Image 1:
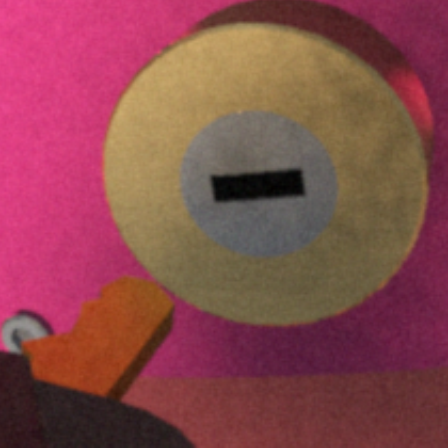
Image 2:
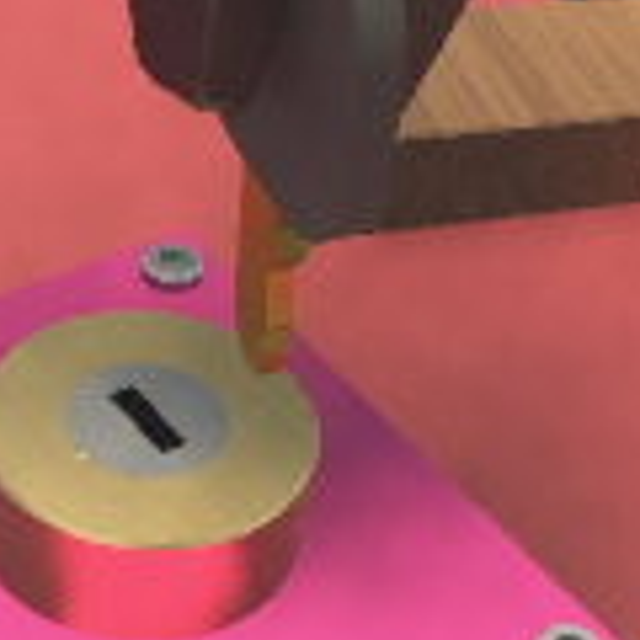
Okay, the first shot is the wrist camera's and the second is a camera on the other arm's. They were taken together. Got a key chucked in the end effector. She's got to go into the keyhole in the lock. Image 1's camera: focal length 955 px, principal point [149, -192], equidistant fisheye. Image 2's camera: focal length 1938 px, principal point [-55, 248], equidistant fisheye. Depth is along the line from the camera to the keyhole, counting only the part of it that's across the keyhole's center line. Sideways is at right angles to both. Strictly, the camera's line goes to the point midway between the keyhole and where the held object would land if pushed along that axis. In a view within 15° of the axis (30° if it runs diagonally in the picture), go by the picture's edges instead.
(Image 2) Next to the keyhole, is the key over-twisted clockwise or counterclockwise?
clockwise
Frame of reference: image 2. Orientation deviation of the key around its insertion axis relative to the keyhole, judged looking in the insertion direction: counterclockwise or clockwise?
clockwise
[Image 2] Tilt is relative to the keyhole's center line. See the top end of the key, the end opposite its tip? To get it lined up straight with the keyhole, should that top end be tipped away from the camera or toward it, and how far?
Away from the camera, 2 degrees.
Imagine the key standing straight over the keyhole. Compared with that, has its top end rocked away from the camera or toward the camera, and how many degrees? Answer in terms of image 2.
Toward the camera, 2 degrees.
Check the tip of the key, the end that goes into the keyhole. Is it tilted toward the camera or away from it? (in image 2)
Away from it
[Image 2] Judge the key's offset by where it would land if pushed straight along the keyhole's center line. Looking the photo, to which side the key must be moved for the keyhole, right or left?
Left
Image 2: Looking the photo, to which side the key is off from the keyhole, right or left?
Right
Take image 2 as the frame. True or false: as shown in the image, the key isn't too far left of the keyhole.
True
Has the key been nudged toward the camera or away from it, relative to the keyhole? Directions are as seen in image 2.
Toward it
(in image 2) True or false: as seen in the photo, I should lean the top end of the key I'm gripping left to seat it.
False
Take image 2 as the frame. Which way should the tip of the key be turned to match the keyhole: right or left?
Left
